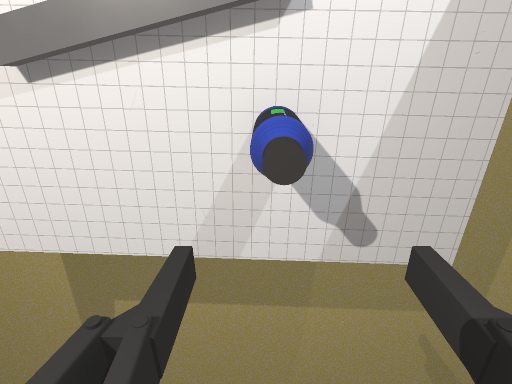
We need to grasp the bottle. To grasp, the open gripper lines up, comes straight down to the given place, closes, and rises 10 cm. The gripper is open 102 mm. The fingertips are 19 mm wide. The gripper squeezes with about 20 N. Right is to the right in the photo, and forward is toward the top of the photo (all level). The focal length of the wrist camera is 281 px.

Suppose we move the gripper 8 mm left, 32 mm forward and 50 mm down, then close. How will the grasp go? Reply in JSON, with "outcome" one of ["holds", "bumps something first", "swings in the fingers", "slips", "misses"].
{"outcome": "misses"}
